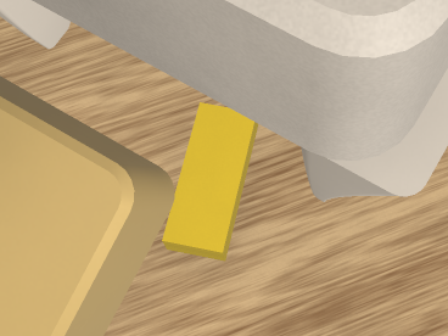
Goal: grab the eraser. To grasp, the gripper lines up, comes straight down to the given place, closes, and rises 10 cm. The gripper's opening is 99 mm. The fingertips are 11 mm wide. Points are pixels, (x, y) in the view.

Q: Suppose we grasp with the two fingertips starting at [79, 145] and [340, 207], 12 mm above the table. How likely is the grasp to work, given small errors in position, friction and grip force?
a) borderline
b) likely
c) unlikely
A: a
